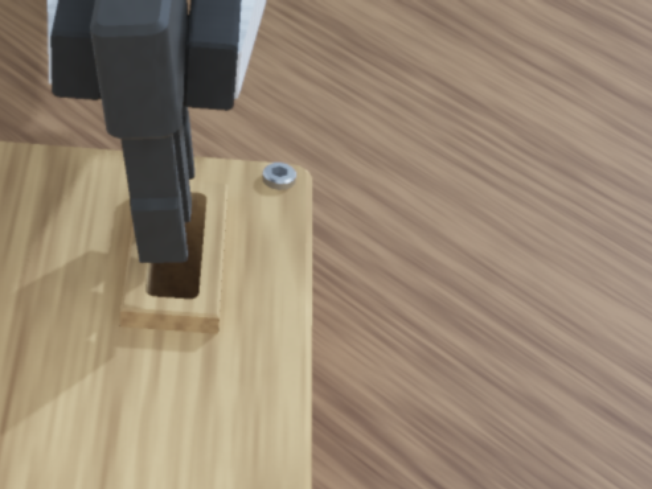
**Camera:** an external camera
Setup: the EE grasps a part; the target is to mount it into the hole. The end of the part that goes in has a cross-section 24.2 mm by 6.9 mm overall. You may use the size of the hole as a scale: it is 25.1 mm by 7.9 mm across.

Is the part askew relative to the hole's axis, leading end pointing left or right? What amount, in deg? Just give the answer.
8.2 deg right
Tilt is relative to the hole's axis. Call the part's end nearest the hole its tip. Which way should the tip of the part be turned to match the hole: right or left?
Left
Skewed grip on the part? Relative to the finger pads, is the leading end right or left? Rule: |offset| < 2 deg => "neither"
Right
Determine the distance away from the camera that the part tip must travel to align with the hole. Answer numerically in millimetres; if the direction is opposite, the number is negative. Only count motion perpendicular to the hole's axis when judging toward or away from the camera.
-0.6
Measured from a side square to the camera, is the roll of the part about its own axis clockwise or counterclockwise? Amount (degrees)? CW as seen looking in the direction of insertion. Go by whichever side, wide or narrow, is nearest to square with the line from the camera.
8.6 deg clockwise
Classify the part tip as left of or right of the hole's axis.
Left
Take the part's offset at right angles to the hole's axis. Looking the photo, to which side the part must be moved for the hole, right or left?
Right
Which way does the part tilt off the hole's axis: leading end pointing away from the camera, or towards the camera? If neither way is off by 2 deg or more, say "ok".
ok
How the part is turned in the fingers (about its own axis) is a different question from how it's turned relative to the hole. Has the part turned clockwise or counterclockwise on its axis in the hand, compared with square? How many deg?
0.0 deg
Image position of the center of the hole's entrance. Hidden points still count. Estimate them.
(177, 242)
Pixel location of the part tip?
(168, 215)
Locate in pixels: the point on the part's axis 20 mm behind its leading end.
(153, 103)
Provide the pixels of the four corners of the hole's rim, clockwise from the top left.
(157, 189), (207, 193), (198, 300), (144, 296)
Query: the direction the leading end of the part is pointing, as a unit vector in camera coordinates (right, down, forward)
[0.06, 0.74, 0.67]
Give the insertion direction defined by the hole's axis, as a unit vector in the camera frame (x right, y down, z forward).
[-0.08, 0.74, 0.67]
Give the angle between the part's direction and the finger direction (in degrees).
87.2
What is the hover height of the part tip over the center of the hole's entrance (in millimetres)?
4.7
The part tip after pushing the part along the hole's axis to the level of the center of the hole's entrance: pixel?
(166, 239)
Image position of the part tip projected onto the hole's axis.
(178, 218)
